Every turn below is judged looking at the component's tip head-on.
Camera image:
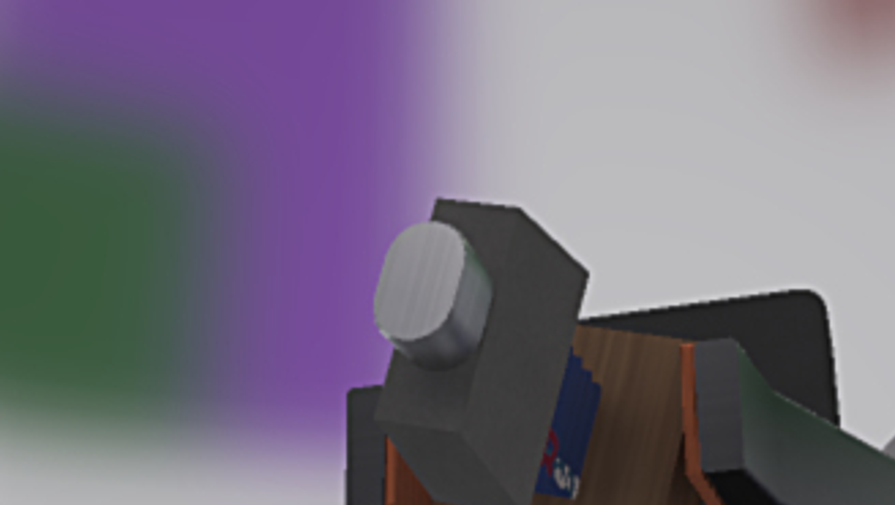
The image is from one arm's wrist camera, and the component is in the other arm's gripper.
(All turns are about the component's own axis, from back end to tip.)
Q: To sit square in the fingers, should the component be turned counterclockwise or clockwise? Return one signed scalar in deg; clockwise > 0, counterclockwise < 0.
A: -16.1
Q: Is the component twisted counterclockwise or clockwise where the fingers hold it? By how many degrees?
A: 16.1° clockwise
